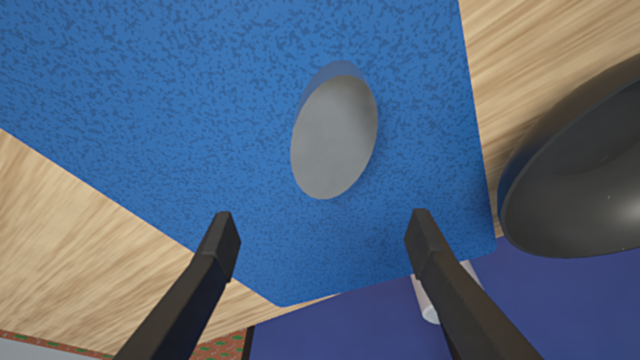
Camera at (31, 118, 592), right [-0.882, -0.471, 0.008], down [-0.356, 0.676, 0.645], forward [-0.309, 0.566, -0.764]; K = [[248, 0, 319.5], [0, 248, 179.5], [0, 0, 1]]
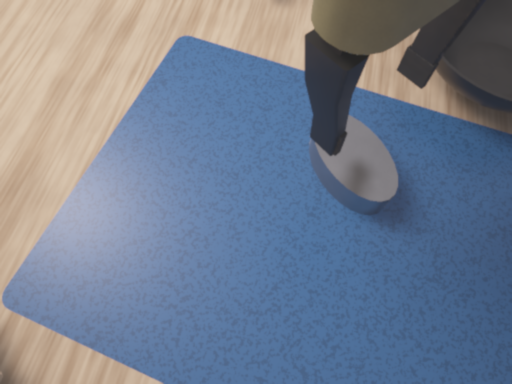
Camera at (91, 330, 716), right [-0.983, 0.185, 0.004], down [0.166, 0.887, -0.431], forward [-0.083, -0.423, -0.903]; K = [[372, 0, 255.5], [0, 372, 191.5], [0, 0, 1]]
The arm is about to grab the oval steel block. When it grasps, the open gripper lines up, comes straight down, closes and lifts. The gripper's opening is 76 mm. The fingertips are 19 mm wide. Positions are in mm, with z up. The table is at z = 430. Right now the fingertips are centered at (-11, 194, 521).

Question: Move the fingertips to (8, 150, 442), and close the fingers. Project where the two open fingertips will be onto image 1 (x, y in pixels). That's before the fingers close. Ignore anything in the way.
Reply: (260, 62) and (395, 59)

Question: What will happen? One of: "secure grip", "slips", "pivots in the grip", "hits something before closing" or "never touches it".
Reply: slips

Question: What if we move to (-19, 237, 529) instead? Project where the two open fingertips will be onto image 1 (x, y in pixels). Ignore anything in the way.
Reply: (224, 289) and (367, 287)

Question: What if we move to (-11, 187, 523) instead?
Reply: (240, 221) and (420, 218)

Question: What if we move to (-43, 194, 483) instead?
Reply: (305, 193) and (431, 191)

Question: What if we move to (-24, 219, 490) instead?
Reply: (258, 215) and (382, 213)
